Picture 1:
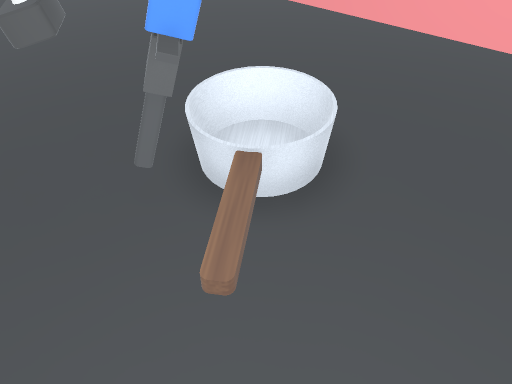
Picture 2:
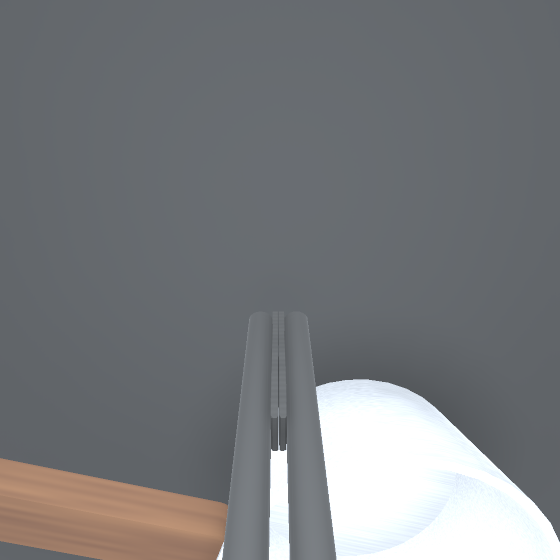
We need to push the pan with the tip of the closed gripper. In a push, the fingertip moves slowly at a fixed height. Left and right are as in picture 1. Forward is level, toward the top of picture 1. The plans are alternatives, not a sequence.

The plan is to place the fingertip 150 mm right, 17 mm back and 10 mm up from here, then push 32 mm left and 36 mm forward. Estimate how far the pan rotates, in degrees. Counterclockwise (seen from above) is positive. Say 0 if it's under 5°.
0

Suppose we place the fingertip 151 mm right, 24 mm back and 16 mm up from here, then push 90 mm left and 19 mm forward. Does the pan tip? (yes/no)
no

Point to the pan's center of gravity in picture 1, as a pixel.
[259, 141]

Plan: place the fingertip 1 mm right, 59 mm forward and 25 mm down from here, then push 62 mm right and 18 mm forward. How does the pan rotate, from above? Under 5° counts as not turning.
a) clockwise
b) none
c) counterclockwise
a

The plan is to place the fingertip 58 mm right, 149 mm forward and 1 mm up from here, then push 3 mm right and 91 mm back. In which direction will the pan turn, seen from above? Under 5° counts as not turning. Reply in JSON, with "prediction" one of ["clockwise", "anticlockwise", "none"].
{"prediction": "anticlockwise"}

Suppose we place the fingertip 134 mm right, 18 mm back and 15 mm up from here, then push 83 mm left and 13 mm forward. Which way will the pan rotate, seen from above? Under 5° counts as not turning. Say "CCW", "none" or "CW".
CW

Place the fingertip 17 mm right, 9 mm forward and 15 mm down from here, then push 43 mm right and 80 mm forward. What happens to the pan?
It slides, and turns clockwise by about 45° (seen from above).

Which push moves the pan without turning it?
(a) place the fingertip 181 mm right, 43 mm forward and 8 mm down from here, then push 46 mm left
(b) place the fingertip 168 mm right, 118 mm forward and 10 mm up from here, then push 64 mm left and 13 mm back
(a)

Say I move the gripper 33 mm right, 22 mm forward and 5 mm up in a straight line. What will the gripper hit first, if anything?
The pan
